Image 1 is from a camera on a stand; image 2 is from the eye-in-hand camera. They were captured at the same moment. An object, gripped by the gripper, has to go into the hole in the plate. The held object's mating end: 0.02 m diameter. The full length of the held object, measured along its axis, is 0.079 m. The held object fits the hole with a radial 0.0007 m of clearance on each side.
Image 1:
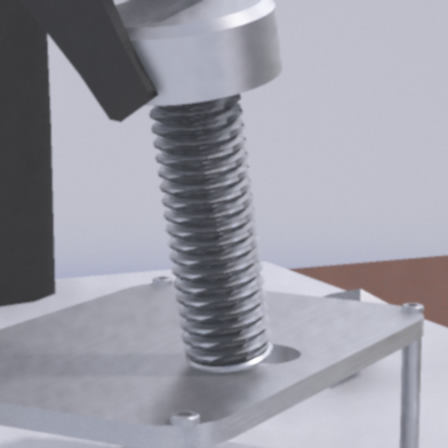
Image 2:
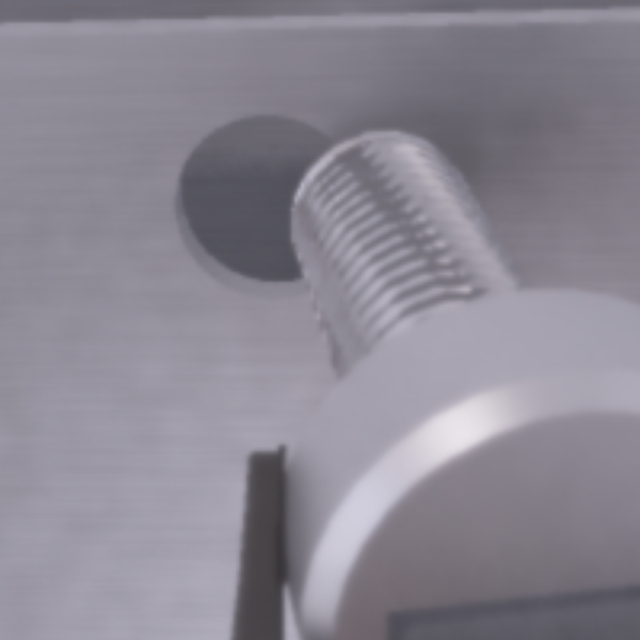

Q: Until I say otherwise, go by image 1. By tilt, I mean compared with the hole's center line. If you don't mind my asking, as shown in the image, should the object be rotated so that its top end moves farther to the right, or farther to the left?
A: Its top end should move 7° farther to the right.
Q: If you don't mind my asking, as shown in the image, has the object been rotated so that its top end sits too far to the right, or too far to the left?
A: Its top end sits 7° too far to the left.
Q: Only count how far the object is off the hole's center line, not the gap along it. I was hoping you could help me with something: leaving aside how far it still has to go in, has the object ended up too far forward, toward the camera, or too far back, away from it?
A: forward
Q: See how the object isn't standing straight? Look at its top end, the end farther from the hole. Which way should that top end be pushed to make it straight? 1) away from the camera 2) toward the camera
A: 1
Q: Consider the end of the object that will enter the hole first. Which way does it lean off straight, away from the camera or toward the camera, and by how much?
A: Away from the camera, 11°
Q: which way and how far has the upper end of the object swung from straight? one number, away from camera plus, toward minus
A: -11°
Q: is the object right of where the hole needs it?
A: no
